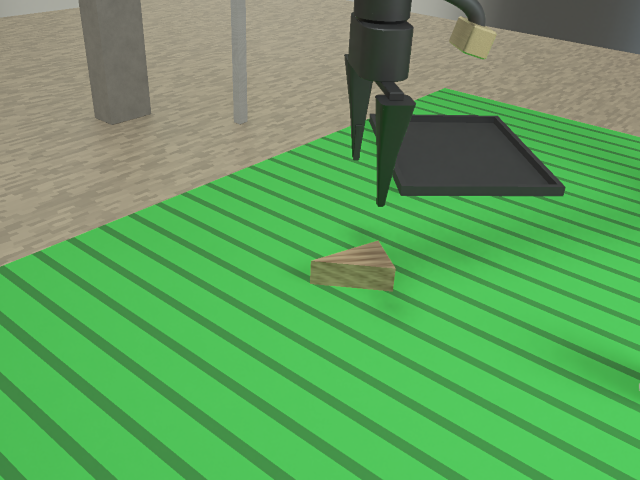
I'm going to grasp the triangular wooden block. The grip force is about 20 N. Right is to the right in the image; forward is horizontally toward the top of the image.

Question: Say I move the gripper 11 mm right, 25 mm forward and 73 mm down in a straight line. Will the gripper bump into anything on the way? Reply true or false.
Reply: false
